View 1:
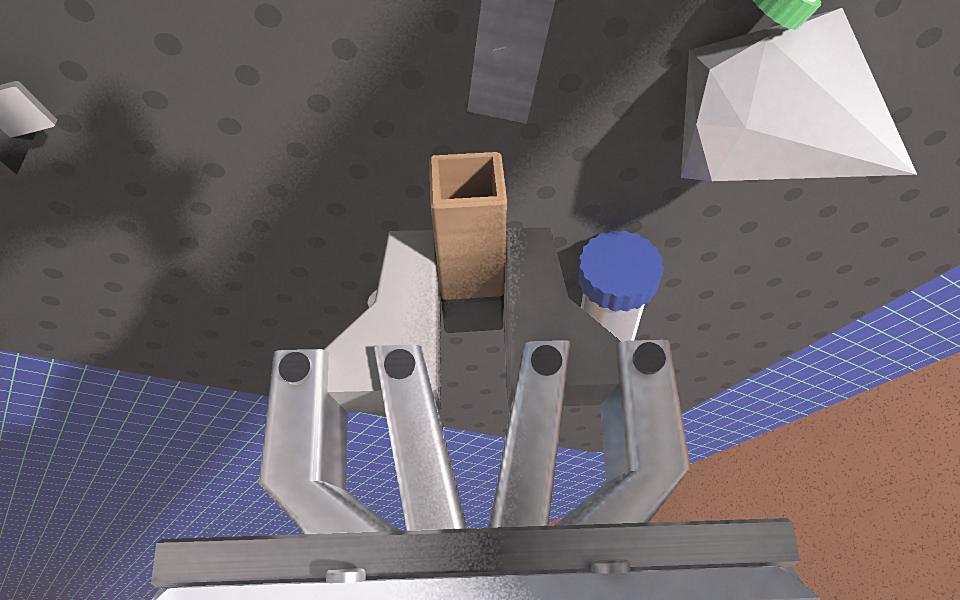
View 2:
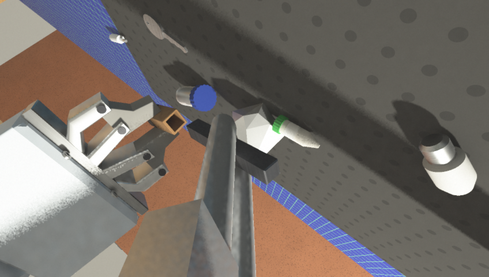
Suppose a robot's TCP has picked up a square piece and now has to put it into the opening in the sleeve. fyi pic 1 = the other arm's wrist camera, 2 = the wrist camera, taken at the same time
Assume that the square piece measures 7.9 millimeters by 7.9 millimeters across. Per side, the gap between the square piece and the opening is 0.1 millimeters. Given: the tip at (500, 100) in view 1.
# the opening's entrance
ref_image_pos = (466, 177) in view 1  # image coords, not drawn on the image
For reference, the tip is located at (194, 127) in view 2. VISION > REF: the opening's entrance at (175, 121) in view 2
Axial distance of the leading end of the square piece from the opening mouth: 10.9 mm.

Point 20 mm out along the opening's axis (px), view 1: (461, 55)
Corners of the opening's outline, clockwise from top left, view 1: (437, 159), (492, 156), (497, 196), (439, 199)
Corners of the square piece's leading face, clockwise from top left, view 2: (186, 125), (197, 119), (201, 129), (190, 136)
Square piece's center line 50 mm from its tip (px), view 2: (258, 163)
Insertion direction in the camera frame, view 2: [-0.64, -0.19, 0.74]
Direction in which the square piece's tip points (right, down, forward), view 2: [-0.66, -0.32, 0.68]
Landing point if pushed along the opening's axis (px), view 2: (184, 124)
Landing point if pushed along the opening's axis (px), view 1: (499, 161)
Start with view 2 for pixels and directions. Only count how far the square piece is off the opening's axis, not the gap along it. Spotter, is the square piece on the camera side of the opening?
No
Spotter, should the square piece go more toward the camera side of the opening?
Yes
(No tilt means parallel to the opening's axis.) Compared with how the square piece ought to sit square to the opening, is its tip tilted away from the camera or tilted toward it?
Toward it
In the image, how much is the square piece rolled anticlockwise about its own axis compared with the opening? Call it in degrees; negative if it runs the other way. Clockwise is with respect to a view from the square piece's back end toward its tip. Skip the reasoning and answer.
-13
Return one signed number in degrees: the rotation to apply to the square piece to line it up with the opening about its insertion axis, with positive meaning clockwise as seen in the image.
-13
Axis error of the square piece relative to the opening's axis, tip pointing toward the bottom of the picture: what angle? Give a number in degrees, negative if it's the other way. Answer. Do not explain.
-7
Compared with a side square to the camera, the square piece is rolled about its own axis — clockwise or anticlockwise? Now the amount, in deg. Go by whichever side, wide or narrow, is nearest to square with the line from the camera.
Clockwise, 33 degrees
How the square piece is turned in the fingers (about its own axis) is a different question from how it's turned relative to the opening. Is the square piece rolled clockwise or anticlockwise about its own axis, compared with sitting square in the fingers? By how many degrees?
0 degrees
